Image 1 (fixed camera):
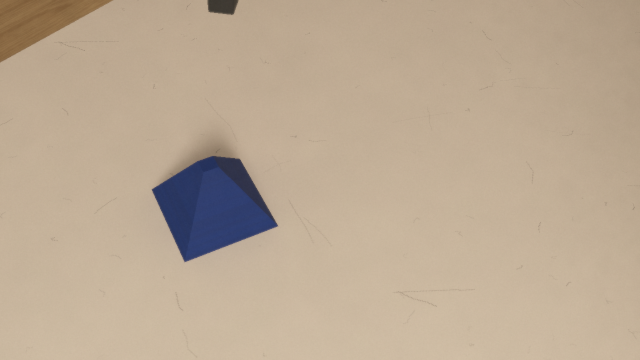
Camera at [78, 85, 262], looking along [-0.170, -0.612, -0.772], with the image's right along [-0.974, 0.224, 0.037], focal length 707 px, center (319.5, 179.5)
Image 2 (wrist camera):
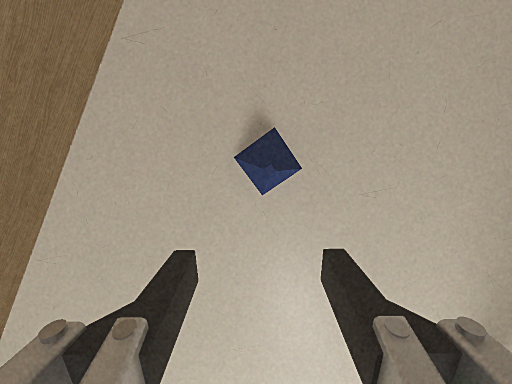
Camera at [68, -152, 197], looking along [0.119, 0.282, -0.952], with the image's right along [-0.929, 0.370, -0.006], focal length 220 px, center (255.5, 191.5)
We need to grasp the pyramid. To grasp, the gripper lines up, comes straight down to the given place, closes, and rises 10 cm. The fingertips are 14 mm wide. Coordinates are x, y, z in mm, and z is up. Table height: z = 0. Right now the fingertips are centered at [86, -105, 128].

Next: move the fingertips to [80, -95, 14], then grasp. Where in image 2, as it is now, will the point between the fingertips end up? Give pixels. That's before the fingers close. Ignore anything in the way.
[268, 190]

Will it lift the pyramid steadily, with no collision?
No

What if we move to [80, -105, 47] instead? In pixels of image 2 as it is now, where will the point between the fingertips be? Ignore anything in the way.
[265, 192]

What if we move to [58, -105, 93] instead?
[311, 204]

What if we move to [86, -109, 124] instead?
[255, 250]

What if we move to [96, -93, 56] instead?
[251, 219]
